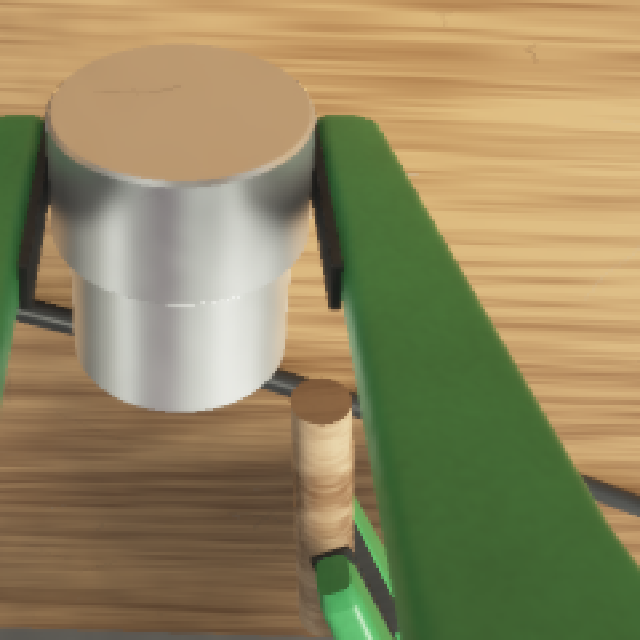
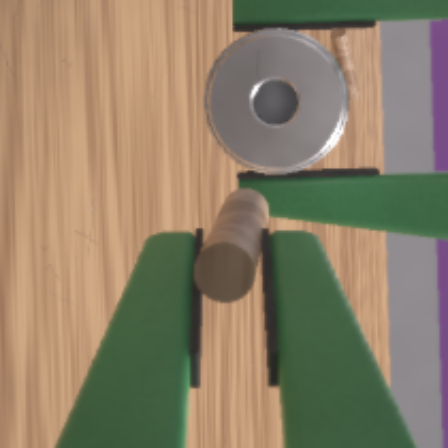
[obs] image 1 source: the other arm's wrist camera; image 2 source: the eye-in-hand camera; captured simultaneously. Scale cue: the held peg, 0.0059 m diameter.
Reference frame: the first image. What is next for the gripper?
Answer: Tilt the held peg's tail end 4° left and 2° closer to the camera, pivoting on its tip. Shift the held peg 13.1 mm left and 5.2 mm closer to the camera. Then slide it straight in.
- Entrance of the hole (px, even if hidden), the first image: (180, 338)
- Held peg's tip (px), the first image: (321, 400)
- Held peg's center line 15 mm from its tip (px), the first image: (323, 508)
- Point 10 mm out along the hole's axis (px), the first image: (179, 422)
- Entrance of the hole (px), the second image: (275, 102)
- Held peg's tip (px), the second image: (245, 211)
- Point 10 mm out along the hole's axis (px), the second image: (275, 103)
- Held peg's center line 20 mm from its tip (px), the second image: (233, 247)
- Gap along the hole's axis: 11.3 mm
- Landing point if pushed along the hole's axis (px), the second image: (247, 202)
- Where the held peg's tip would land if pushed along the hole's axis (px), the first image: (327, 307)
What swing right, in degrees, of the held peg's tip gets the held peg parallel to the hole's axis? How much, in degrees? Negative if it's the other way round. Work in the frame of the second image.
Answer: -2
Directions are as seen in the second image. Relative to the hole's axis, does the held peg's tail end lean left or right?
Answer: Left
